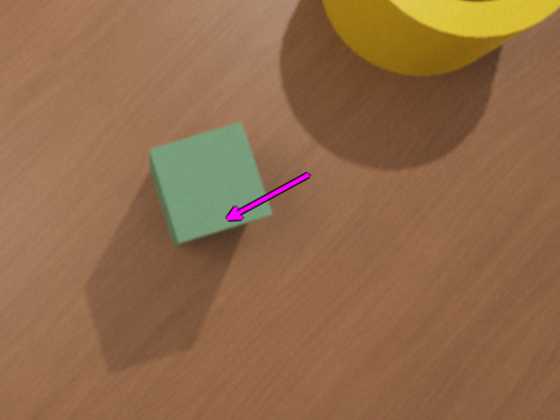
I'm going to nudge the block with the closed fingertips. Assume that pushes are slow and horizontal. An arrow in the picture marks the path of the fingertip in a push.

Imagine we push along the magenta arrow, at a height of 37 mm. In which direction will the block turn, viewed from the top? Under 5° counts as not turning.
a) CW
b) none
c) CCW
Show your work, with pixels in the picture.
The push goes from [307, 175] to [229, 217].
In the picture, it goes mostly left.
The center of mass is at [204, 189].
The push's line passes below the center of mass.
Pushing left, below the center of mass, turns it clockwise.
Answer: a
